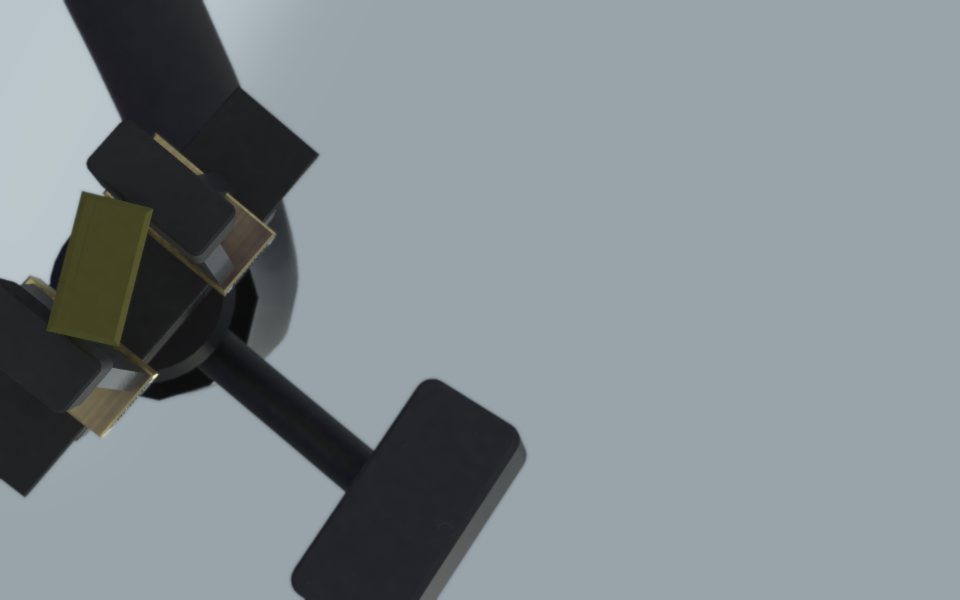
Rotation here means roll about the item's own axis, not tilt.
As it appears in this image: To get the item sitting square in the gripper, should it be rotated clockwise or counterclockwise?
Clockwise
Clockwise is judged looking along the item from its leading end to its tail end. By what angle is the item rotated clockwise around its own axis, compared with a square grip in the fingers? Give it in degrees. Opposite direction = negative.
-26
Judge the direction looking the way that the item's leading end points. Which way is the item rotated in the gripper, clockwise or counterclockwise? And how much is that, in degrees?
26° clockwise
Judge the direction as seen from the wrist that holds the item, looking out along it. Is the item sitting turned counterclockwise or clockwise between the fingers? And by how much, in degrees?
26° clockwise
